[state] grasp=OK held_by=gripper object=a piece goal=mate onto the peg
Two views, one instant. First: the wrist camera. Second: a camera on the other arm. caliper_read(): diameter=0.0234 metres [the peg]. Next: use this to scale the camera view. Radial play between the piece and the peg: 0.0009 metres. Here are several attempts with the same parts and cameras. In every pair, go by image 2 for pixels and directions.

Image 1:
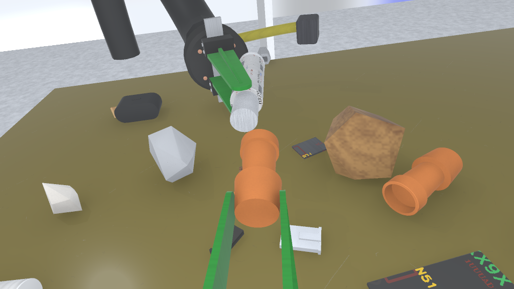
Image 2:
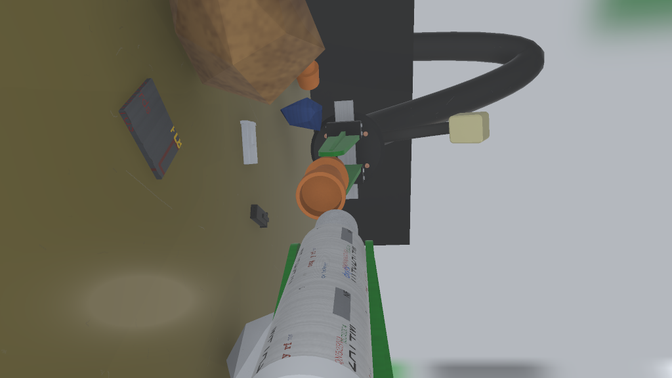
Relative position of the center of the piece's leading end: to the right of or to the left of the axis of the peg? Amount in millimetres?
13.2 mm left

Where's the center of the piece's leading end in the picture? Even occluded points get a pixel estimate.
(320, 196)

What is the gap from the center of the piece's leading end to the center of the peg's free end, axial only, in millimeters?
21.1

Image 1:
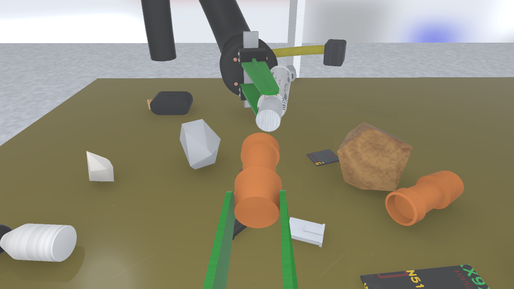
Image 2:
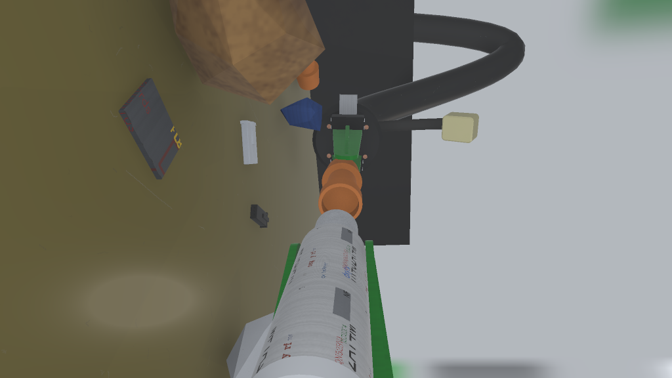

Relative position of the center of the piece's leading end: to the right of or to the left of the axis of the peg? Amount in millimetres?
0.0 mm

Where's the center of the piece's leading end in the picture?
(340, 204)

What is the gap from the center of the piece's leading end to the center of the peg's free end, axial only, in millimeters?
47.9

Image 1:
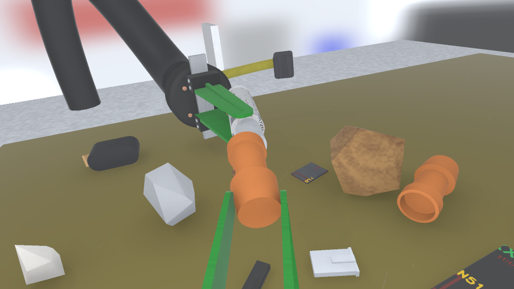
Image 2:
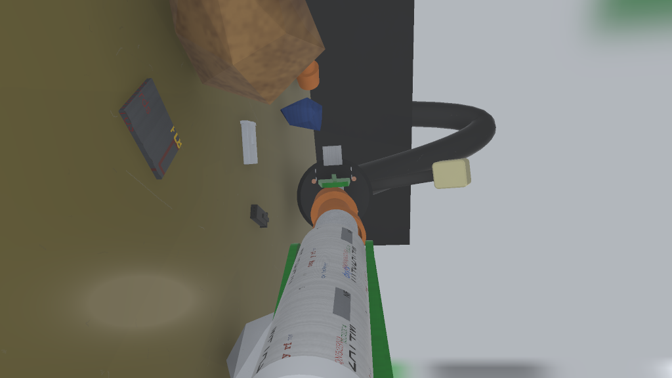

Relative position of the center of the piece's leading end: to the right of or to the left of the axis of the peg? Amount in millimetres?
2.3 mm right

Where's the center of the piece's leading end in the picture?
(339, 238)

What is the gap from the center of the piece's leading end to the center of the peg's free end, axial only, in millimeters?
2.0

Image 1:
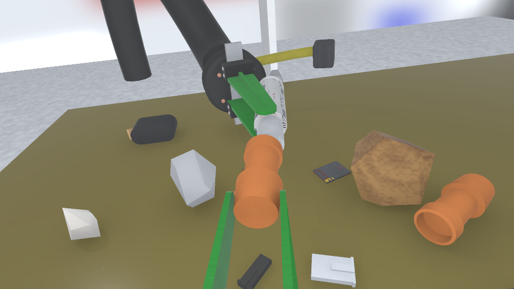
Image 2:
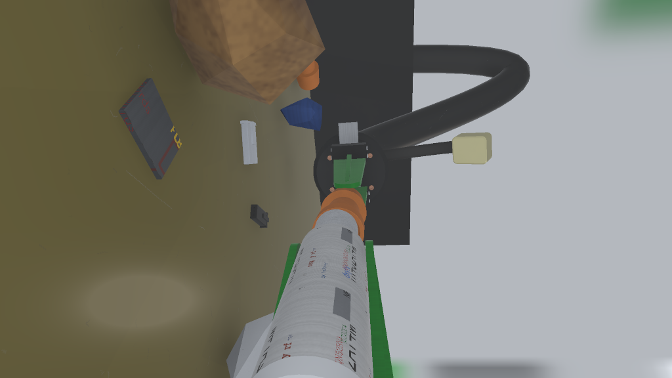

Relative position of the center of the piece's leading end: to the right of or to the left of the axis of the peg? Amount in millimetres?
1.1 mm right

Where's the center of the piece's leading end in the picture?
(337, 233)

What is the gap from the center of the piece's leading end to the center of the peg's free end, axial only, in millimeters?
7.7

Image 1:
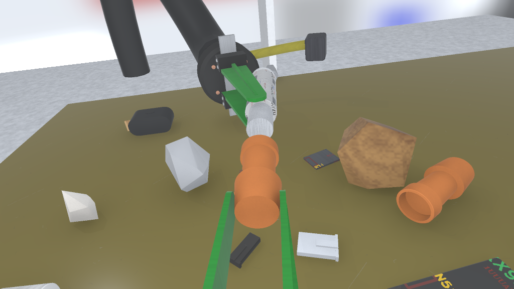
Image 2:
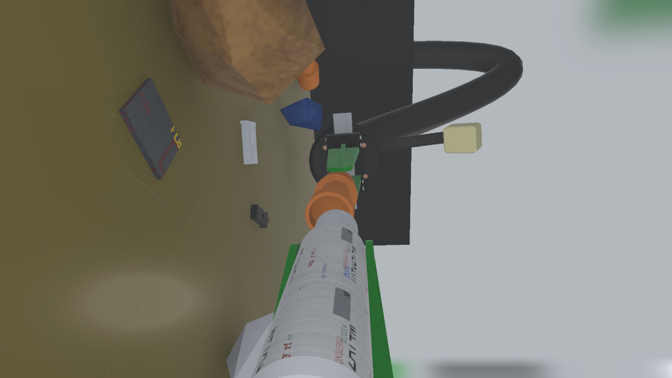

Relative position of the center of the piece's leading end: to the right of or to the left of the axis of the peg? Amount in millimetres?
5.5 mm left

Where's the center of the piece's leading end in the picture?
(329, 215)

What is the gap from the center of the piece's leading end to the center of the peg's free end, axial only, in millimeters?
23.5

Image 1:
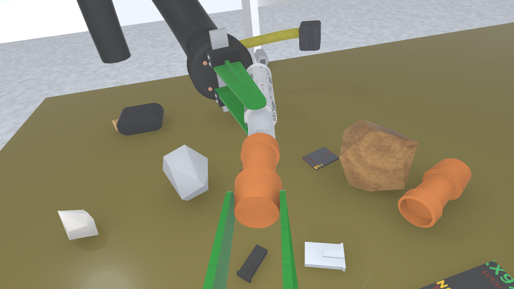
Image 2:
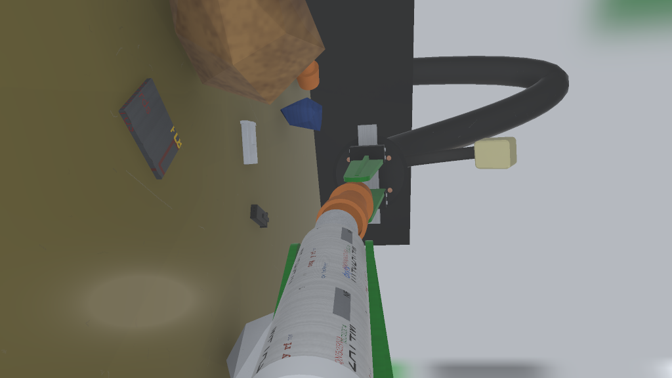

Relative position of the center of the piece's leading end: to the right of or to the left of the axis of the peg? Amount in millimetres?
2.2 mm right

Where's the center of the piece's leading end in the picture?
(341, 224)

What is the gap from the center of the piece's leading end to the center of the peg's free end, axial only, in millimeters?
12.7
